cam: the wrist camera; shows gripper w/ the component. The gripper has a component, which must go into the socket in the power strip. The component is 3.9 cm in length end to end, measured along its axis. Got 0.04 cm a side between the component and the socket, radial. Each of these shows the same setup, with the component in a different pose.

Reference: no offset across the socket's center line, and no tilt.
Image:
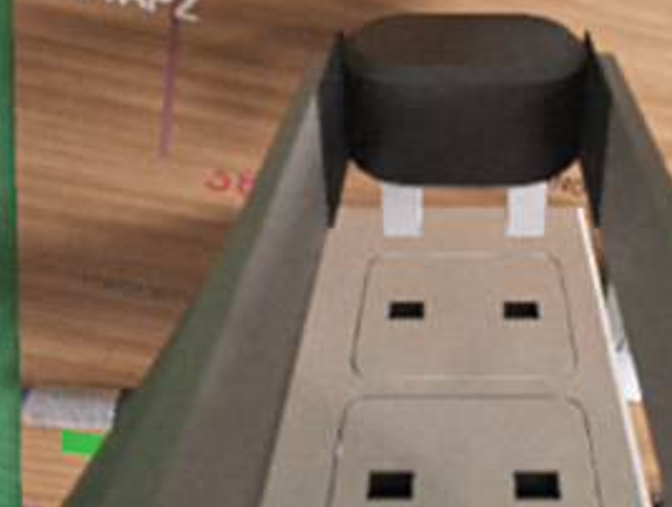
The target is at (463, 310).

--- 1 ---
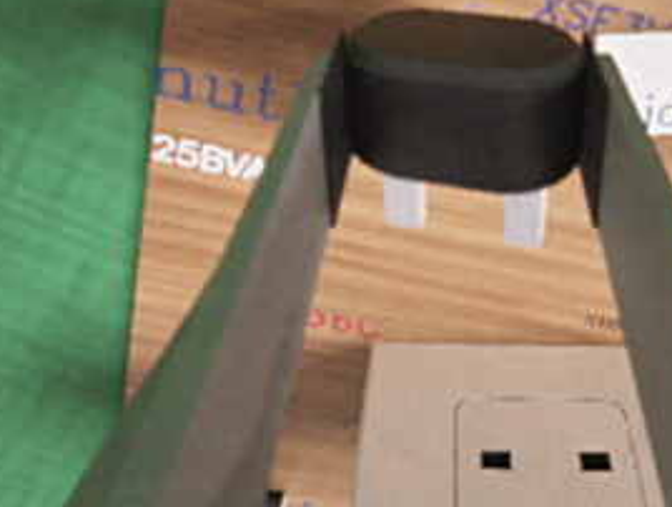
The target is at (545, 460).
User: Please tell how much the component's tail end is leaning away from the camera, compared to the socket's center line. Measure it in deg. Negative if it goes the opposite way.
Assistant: 0
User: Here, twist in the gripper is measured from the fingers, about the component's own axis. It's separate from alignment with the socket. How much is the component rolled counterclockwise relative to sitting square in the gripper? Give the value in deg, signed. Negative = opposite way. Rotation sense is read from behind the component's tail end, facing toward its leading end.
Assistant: -14
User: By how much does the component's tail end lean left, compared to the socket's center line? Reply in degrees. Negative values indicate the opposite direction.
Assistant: 1

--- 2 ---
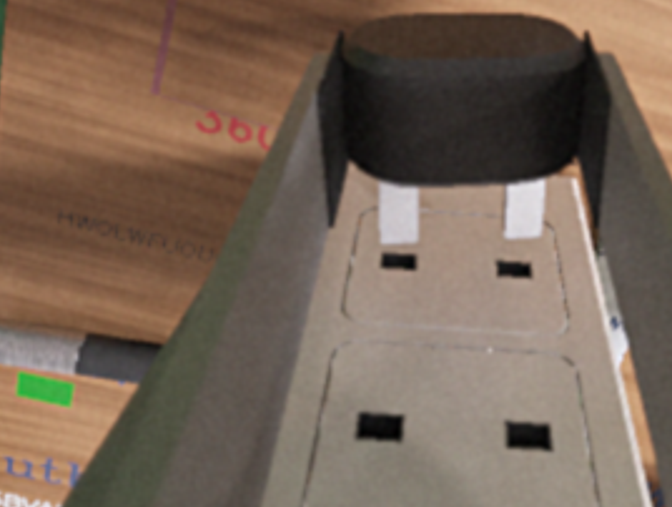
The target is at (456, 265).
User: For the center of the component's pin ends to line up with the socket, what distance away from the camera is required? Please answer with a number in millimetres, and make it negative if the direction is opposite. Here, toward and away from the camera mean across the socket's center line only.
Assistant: 3.9
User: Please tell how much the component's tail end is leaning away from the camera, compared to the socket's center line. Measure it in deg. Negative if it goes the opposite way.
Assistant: 3
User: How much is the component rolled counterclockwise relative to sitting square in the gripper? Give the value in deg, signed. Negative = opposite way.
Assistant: 6
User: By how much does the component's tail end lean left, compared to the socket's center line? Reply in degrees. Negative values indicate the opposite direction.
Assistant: 4

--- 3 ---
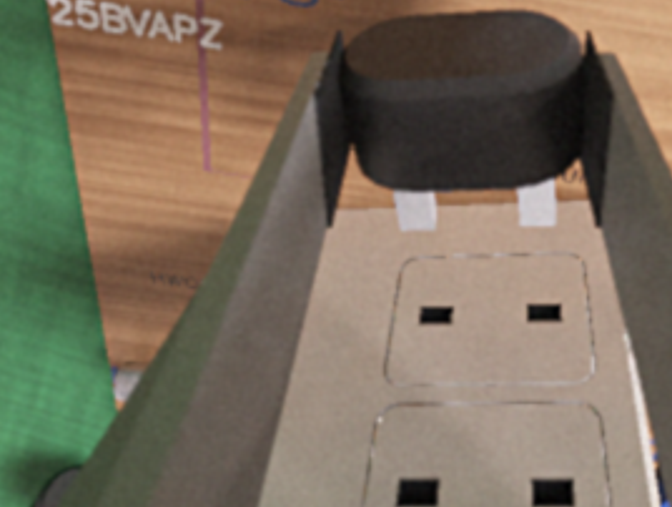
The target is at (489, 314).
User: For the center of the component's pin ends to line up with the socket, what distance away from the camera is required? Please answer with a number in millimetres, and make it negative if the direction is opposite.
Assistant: -0.1
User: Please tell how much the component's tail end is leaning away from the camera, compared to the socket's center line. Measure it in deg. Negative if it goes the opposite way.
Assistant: 0
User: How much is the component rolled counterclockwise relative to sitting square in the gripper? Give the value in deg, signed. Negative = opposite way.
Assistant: -3
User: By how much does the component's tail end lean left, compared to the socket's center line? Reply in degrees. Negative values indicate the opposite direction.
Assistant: 0

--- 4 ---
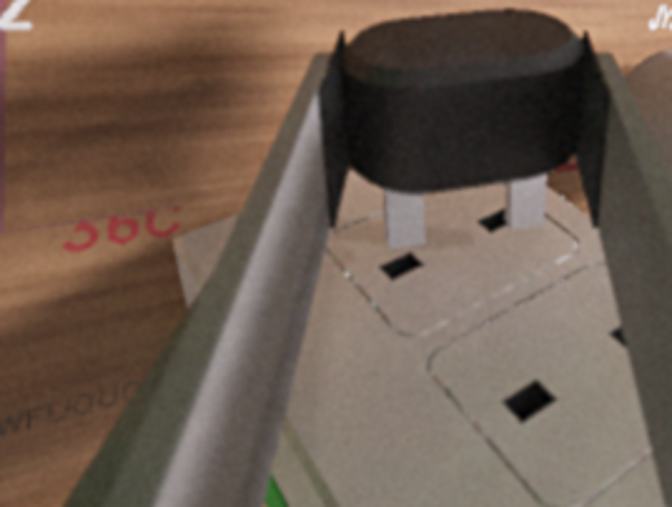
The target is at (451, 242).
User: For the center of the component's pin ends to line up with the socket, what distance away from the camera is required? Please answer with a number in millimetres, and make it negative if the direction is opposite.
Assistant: 3.8
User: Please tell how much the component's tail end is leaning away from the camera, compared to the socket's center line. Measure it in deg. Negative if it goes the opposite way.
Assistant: 1
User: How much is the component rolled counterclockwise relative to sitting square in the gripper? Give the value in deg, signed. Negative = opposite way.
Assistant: 13
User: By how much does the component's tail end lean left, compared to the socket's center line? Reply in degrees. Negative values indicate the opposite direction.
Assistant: 1

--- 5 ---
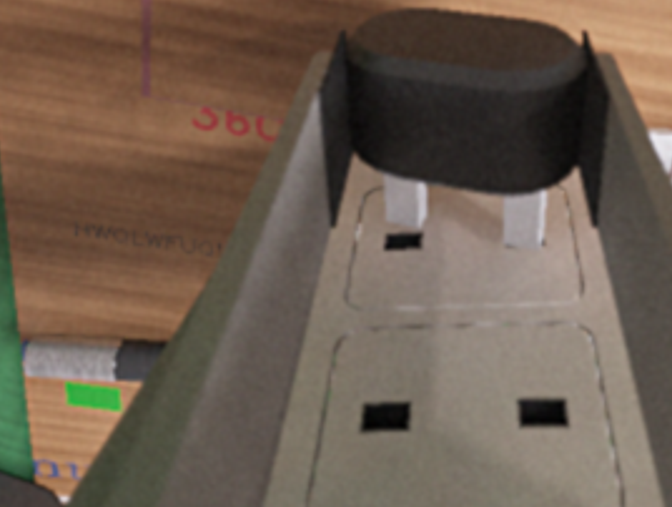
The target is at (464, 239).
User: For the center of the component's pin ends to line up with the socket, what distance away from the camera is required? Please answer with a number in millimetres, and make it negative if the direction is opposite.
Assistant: -0.3
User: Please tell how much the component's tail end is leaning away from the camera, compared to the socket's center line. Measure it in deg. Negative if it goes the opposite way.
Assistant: 3
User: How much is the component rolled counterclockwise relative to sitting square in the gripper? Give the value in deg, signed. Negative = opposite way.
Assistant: -17
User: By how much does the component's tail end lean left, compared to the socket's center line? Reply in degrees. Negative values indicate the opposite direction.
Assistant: -2

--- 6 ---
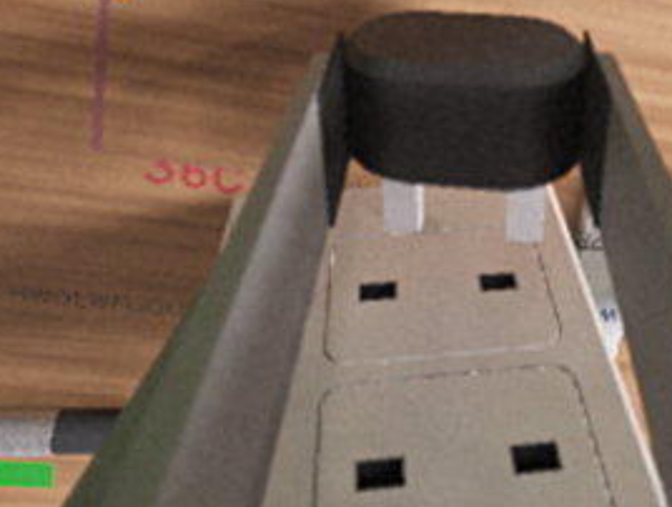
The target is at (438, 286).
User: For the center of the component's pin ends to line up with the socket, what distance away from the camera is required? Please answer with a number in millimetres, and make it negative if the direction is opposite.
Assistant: -3.4
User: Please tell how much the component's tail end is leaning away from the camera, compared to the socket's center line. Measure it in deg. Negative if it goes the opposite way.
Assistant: 0
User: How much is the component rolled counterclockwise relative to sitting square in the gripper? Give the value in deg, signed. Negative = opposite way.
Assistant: -8
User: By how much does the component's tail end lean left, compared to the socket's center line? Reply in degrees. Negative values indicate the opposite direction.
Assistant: 0

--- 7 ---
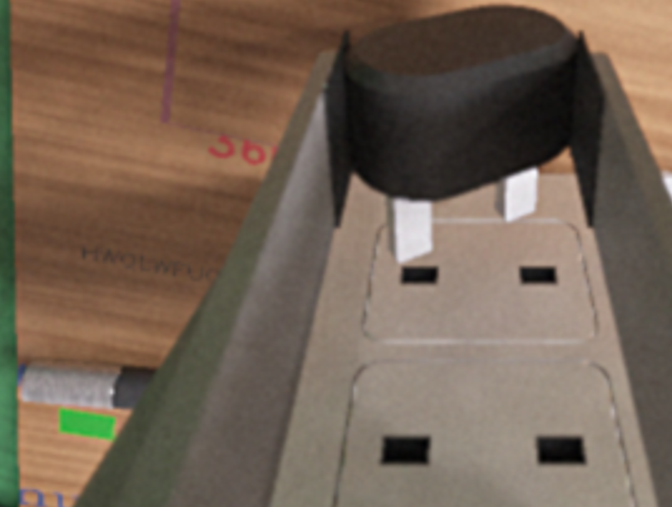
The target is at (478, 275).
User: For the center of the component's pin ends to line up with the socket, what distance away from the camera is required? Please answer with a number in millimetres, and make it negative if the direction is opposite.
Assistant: -1.3
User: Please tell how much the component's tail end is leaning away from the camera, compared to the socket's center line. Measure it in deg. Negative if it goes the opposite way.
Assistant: 0
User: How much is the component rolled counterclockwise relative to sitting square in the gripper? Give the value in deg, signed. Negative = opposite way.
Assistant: 31
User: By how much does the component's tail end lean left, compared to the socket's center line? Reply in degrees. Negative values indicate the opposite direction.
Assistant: 0
